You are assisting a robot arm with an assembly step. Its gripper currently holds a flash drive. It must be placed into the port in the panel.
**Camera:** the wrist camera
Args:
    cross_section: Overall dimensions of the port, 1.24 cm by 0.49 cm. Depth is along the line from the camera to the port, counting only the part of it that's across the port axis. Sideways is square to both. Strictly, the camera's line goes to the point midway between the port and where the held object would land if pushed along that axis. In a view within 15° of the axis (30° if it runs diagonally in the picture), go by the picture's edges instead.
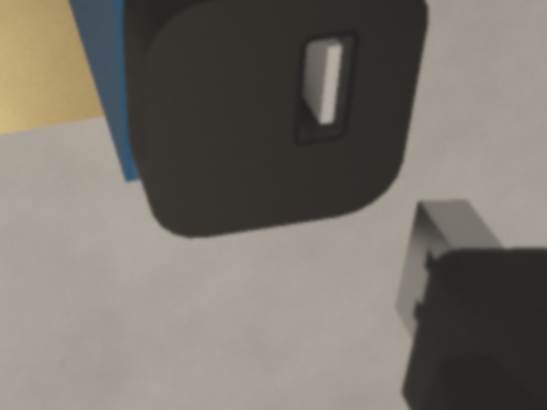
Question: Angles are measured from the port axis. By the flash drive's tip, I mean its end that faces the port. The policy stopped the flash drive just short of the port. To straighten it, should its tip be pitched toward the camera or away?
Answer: Its tip should be pitched toward the camera.
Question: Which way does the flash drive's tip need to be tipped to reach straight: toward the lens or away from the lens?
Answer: Toward the lens, by 11.3°.
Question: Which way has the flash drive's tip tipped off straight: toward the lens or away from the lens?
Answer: Away from the lens, by 11.3°.
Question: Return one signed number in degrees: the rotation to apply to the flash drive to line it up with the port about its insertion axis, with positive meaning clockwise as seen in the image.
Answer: -4.9
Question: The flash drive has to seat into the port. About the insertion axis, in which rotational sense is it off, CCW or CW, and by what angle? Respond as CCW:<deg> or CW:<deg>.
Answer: CW:4.9
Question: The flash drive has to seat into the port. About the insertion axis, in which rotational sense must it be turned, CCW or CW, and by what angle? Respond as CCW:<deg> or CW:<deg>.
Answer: CCW:4.9
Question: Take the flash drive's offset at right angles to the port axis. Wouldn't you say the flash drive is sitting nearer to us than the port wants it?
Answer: No
